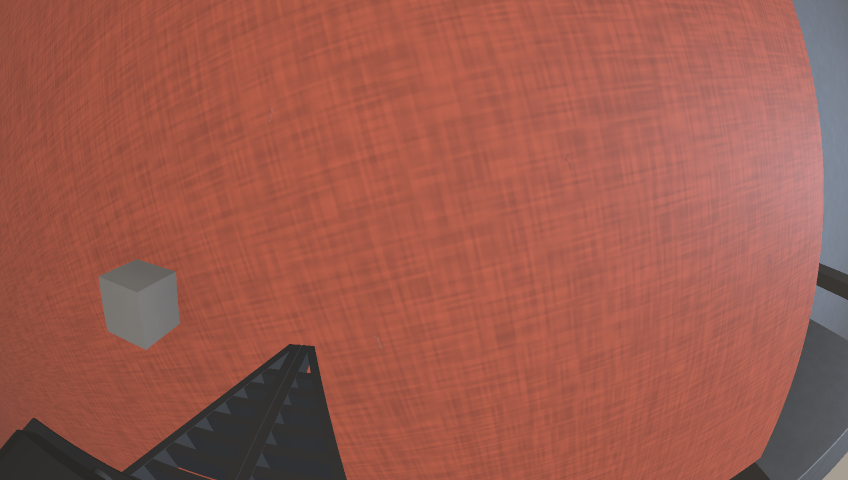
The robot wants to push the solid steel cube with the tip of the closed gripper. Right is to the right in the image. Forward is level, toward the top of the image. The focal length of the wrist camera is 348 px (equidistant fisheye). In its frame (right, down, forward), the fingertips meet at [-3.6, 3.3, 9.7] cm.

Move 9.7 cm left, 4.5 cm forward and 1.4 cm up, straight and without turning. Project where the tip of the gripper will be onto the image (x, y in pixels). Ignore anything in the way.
[51, 219]

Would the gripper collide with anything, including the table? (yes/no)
yes

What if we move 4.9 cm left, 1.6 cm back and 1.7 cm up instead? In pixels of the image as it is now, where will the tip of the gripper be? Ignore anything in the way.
[165, 397]
